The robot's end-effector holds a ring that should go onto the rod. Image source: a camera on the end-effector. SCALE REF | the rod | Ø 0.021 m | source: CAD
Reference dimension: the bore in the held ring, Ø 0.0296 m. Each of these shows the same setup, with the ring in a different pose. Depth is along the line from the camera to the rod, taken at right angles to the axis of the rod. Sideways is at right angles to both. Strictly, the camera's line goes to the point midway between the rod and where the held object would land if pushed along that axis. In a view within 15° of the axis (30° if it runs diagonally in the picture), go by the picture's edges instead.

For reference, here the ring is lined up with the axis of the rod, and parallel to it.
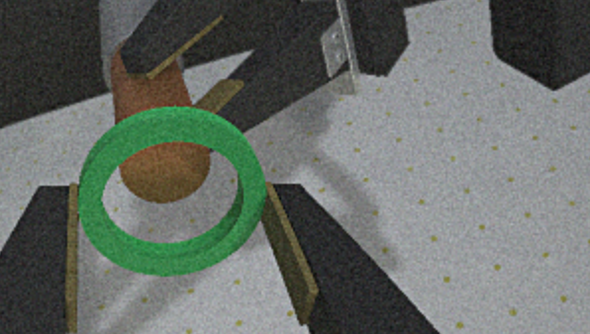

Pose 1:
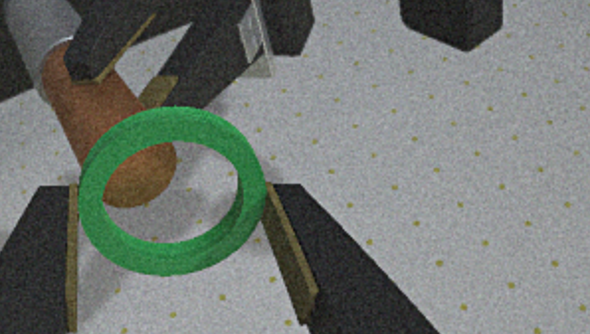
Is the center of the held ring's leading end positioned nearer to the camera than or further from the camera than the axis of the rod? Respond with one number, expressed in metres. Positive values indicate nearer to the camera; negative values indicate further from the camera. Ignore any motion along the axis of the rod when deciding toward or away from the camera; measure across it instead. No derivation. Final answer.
-0.0027
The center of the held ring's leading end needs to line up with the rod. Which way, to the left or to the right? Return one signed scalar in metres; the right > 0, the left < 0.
-0.0046
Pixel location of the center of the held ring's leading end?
(170, 188)
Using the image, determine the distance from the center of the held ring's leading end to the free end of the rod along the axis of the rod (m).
0.0096 m
